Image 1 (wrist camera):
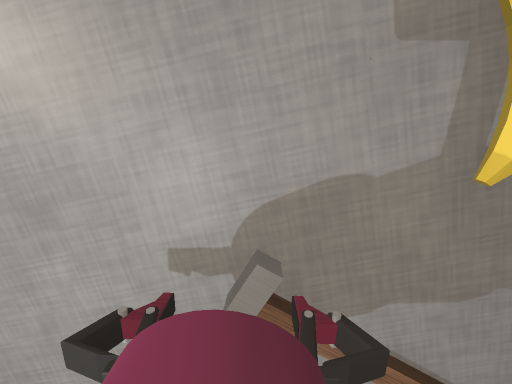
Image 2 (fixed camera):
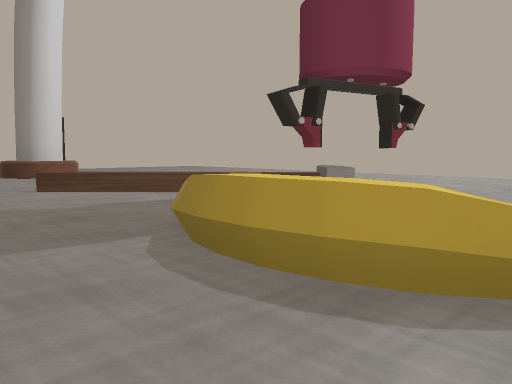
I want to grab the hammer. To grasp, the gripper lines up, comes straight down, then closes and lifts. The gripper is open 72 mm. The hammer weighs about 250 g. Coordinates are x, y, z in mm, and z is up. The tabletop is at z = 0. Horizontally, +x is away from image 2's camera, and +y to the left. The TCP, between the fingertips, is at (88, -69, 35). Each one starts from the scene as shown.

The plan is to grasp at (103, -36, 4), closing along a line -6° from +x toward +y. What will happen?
It's held firmly, and lifts cleanly.

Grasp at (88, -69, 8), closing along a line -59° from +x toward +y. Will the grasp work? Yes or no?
Yes

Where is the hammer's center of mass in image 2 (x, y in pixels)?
(308, 179)

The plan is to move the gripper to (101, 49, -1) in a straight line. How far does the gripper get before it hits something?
About 51 mm

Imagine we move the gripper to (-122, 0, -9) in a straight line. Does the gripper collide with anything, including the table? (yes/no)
yes

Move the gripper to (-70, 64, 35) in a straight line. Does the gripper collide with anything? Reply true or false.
false

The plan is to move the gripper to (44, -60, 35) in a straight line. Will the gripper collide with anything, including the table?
No
